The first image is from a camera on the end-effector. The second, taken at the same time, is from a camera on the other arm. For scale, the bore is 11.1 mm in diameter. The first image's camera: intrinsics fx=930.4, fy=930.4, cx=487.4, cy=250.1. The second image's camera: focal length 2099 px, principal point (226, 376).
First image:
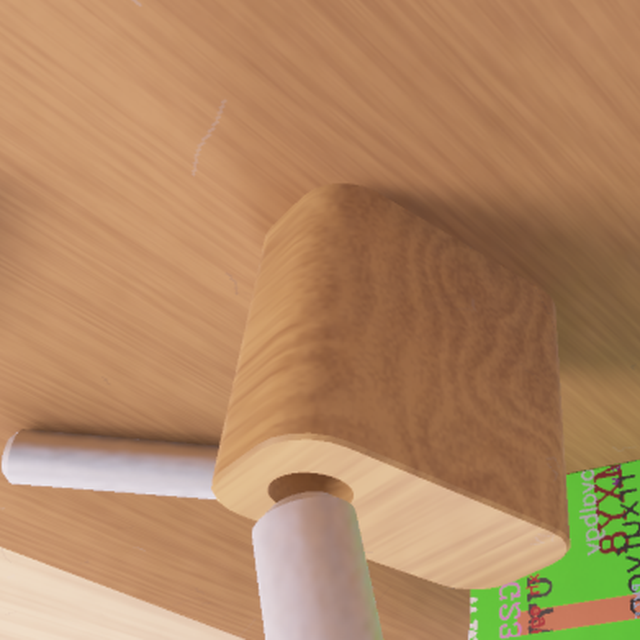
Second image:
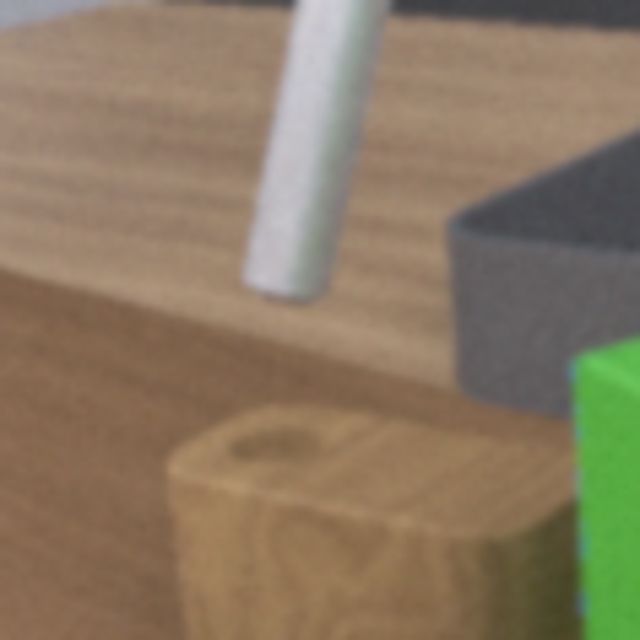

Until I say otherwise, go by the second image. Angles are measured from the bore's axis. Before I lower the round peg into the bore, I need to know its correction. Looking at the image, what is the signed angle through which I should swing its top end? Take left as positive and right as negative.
16°
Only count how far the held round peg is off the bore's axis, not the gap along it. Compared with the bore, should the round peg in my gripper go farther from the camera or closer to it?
It should go closer to the camera.
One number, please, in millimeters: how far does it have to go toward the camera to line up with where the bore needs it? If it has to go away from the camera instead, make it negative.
+19.6 mm
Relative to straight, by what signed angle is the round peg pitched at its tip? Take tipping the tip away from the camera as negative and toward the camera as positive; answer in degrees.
+2°
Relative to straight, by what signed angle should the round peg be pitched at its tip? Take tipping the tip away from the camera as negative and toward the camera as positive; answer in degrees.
-2°
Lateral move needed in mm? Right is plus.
-2.5 mm
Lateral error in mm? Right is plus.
2.5 mm
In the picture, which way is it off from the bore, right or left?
right
